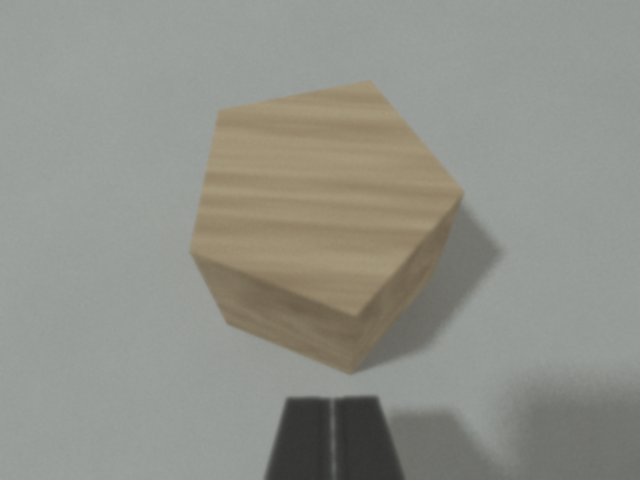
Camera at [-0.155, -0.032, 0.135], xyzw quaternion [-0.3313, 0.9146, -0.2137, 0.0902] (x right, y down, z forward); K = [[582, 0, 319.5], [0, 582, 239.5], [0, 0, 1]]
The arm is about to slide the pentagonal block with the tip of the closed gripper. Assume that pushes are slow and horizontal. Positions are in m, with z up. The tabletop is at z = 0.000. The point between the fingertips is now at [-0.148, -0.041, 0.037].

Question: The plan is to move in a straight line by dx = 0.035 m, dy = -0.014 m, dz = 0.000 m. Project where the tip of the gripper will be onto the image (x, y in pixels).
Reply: [235, 264]

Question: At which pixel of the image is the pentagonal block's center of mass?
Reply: [321, 232]

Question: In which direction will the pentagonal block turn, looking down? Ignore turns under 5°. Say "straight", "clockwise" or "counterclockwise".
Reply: clockwise

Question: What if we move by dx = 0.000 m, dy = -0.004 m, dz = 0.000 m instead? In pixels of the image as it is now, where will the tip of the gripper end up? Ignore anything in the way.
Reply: [350, 434]

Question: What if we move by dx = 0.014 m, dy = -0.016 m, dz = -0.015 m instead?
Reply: [331, 350]

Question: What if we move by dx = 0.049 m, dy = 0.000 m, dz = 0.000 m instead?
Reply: [126, 276]

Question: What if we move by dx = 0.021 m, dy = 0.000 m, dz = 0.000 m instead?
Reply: [239, 373]

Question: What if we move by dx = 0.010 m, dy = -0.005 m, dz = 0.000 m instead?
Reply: [306, 393]
